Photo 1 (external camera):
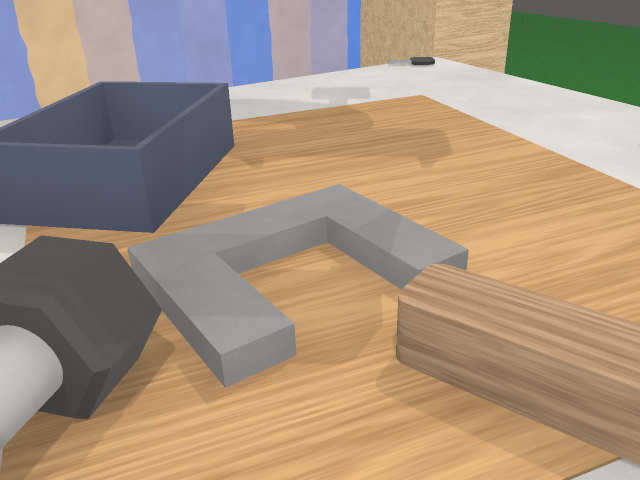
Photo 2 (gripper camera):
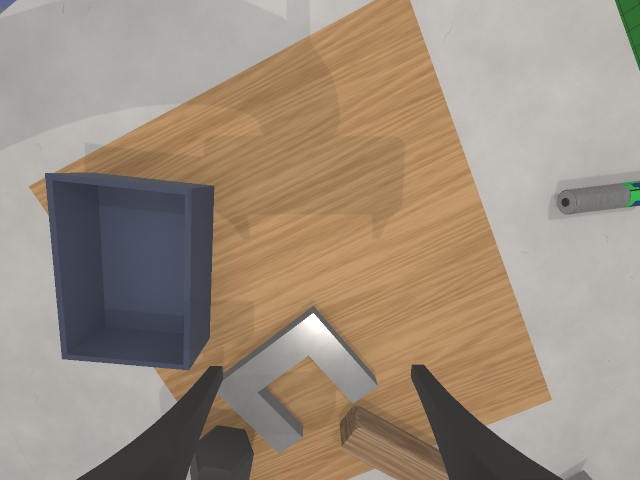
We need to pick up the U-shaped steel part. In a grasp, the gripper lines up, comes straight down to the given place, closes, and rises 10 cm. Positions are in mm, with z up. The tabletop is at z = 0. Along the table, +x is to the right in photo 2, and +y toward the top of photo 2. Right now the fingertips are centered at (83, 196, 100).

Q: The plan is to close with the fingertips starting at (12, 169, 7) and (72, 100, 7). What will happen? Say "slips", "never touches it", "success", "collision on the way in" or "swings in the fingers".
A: success
